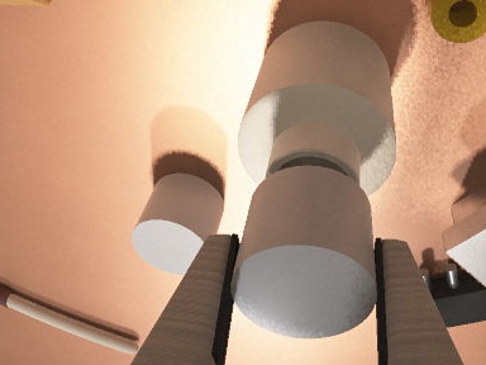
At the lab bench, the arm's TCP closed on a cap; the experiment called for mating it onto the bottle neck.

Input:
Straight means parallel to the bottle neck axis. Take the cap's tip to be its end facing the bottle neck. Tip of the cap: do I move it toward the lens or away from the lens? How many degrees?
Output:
Toward the lens, 3.9°
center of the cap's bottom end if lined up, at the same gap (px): (309, 209)
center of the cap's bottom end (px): (310, 213)
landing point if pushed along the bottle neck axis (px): (312, 190)
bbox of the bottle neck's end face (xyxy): [266, 151, 357, 219]
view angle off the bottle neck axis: 39.9°
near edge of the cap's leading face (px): (316, 165)
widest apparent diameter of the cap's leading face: 122 px
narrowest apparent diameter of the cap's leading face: 91 px
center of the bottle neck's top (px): (312, 186)
